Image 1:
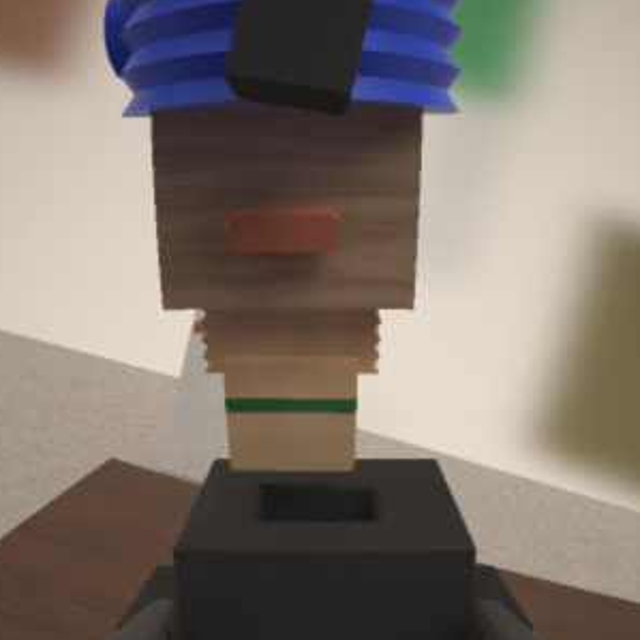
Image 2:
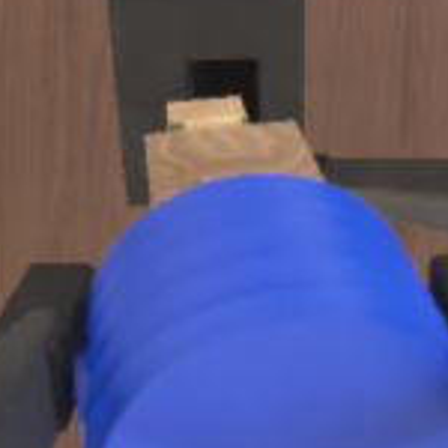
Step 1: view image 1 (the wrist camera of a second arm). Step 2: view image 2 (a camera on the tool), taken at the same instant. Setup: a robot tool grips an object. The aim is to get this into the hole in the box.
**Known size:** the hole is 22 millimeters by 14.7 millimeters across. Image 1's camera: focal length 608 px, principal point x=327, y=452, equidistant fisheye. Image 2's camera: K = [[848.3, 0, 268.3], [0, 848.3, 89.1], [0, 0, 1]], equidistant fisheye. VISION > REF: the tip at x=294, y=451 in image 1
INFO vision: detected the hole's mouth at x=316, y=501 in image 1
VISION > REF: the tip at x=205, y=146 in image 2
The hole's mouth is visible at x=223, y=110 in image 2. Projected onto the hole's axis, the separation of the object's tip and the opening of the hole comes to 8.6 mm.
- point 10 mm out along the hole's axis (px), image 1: x=316, y=451
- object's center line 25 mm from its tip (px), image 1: x=291, y=322
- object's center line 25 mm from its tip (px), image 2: x=220, y=208
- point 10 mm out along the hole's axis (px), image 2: x=221, y=130
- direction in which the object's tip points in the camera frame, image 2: [-0.18, -0.37, 0.91]
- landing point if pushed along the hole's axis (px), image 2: x=207, y=128
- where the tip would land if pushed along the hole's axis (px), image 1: x=295, y=493

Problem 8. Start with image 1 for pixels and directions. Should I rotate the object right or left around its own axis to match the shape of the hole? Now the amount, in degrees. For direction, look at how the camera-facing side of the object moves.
0°

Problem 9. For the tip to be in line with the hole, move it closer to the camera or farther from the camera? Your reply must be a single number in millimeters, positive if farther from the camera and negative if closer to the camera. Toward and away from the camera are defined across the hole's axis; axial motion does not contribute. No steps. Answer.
-4

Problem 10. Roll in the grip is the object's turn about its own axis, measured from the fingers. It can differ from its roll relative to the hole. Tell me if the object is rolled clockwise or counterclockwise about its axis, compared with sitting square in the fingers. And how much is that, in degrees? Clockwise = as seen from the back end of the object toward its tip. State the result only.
0°

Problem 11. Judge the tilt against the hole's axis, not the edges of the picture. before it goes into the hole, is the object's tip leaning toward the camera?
no

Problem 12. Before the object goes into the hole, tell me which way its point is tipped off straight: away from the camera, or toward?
Away

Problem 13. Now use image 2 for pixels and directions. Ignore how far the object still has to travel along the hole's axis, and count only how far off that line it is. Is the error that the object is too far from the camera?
Yes

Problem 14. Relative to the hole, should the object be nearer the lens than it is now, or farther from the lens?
Nearer
